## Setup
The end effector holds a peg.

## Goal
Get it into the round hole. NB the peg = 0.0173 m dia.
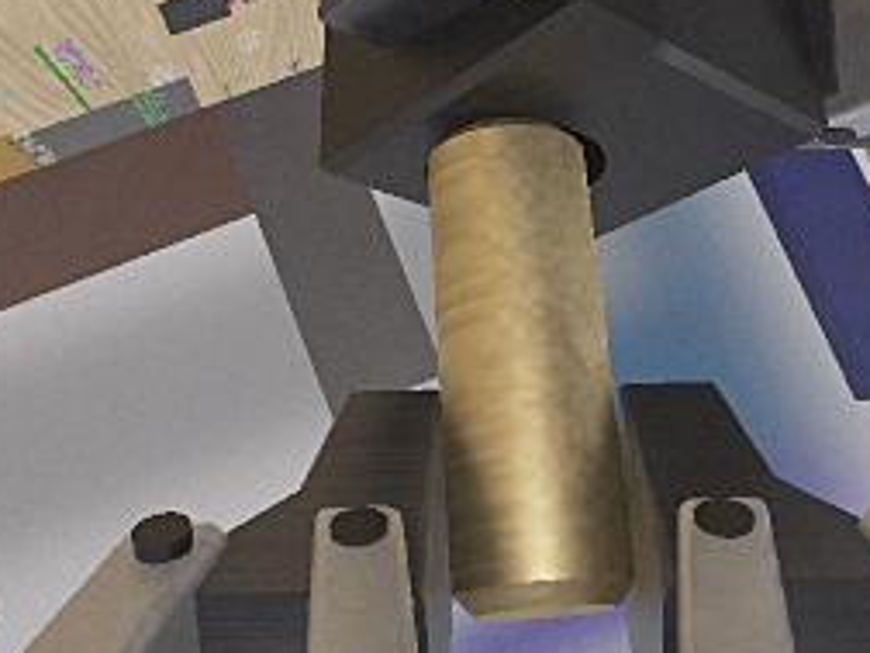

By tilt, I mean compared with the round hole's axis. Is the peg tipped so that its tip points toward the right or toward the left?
Its tip points toward the left.

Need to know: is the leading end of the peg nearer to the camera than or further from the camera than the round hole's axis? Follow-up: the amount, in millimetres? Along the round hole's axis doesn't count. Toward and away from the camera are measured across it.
nearer, 6.7 mm

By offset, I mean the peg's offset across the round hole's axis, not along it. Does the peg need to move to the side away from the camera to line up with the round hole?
Yes

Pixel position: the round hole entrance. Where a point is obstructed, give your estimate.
(515, 168)

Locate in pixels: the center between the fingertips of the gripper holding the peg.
(533, 493)

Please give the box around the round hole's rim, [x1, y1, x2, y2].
[424, 123, 606, 207]

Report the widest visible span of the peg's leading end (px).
119 px

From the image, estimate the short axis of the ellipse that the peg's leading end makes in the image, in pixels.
52 px

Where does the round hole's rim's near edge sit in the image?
(513, 123)

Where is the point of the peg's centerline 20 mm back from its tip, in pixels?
(519, 318)

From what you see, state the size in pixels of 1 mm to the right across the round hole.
8.6

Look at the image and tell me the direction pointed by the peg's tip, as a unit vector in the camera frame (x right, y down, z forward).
[-0.07, -0.89, 0.46]

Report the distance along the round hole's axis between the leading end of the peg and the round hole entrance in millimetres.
0.5 mm

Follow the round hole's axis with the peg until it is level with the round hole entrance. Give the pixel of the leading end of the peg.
(503, 141)
